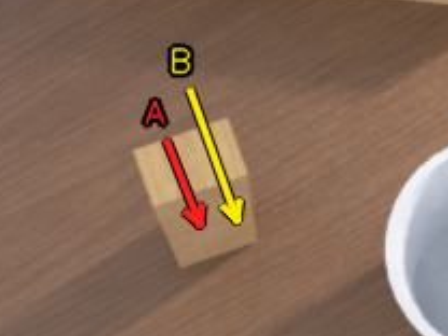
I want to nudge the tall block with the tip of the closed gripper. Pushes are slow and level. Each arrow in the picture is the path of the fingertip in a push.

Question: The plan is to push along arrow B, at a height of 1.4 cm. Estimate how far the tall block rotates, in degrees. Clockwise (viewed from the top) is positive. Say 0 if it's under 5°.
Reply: 45
